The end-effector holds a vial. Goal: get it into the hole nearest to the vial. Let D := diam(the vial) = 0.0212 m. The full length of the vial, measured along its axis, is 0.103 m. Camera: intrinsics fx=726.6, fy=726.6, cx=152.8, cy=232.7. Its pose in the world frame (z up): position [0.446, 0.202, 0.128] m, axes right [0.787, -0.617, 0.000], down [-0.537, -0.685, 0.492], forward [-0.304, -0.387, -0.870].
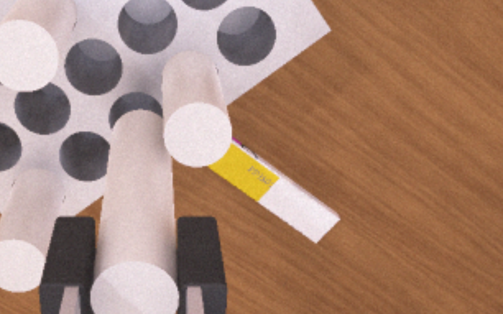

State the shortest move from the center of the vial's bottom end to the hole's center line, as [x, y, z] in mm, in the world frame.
[-2.3, 0.3, 0.0]
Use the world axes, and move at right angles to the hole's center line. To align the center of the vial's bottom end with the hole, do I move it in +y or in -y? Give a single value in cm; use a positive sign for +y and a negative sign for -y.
0.03
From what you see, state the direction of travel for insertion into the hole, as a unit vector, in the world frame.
[0.00, 0.00, -1.00]
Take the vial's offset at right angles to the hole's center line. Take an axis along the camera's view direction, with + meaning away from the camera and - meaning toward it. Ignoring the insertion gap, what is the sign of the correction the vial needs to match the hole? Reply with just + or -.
+
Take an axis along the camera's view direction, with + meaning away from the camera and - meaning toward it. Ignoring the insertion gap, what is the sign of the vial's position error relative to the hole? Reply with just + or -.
-
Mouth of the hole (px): (136, 119)
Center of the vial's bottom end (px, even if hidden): (140, 136)
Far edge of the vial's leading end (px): (139, 160)
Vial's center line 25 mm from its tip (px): (139, 164)
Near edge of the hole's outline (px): (137, 92)
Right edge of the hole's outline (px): (164, 120)
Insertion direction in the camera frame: [0.00, -0.49, 0.87]
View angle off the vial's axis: 21.9°
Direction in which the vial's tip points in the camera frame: [0.00, -0.49, 0.87]
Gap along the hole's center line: 2.11 cm
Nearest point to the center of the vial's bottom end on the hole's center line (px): (135, 139)
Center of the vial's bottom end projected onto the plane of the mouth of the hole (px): (141, 116)
